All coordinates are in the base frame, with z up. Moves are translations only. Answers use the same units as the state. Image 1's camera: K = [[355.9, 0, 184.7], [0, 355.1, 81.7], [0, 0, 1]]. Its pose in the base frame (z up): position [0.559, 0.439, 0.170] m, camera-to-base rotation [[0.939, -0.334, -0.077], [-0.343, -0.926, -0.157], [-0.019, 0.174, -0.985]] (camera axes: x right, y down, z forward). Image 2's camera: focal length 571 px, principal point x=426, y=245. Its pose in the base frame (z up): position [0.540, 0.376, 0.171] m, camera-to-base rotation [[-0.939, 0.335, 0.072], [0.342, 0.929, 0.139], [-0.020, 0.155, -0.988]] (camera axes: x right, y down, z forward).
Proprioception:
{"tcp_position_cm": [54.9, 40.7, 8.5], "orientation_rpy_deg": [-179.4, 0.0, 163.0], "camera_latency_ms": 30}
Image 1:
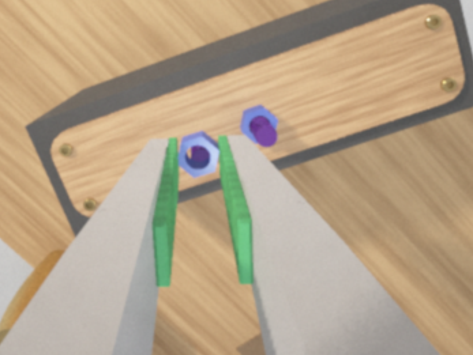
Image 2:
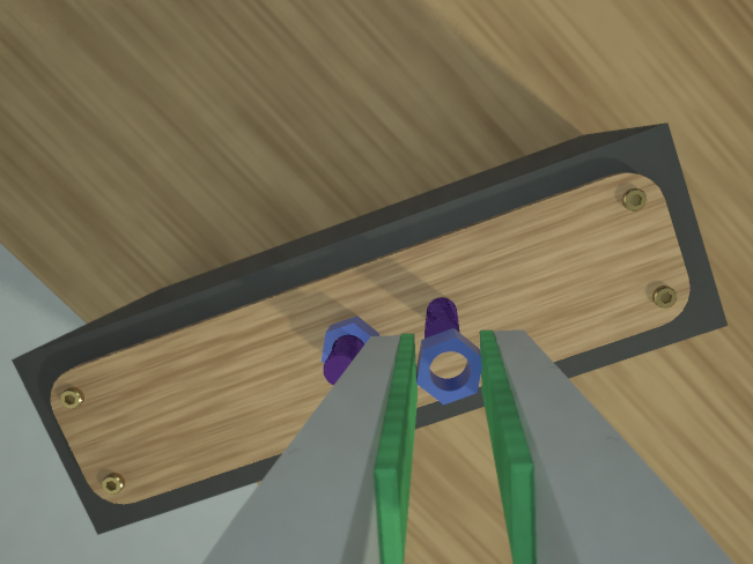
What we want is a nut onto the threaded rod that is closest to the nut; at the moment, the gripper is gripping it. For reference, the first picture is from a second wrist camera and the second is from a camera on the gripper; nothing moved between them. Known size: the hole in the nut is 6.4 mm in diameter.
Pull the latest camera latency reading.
30 ms
